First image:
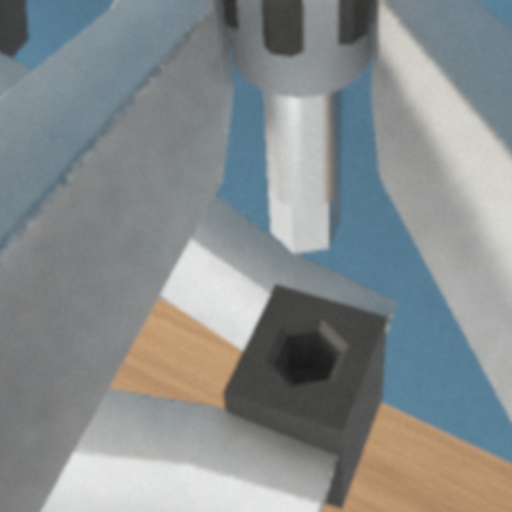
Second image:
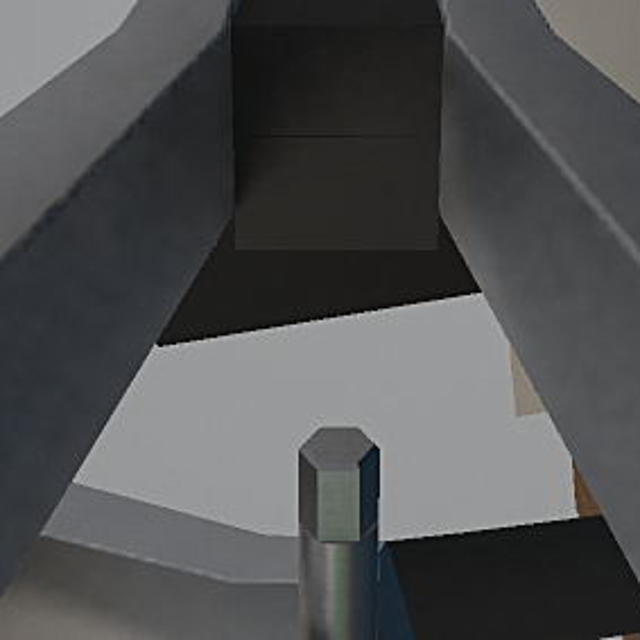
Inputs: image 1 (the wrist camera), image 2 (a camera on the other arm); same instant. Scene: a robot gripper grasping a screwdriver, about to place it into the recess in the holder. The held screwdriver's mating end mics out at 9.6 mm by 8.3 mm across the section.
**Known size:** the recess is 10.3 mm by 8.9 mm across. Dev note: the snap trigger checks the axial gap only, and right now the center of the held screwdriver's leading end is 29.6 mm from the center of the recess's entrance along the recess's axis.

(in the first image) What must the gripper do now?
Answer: It's lined up and straight, so guide it straight in.
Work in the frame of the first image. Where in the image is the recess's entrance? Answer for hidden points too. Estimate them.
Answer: (307, 353)
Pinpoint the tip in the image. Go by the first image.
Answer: (306, 229)
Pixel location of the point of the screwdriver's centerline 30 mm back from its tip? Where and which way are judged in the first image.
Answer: (302, 69)
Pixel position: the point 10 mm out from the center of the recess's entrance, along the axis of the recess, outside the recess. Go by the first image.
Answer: (306, 314)
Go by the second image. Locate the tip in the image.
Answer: (339, 444)
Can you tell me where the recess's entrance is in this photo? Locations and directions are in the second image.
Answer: (338, 212)
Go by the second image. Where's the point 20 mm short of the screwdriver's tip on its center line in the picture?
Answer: (338, 587)
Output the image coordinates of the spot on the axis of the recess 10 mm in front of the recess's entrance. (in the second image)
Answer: (338, 294)
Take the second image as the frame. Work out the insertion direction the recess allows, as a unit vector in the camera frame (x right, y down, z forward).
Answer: [0.02, -0.96, -0.27]
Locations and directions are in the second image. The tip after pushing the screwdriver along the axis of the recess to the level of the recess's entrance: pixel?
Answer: (340, 211)
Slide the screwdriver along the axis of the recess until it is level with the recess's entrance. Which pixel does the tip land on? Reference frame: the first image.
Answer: (309, 352)
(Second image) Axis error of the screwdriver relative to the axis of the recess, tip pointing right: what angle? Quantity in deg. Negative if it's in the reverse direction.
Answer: 0
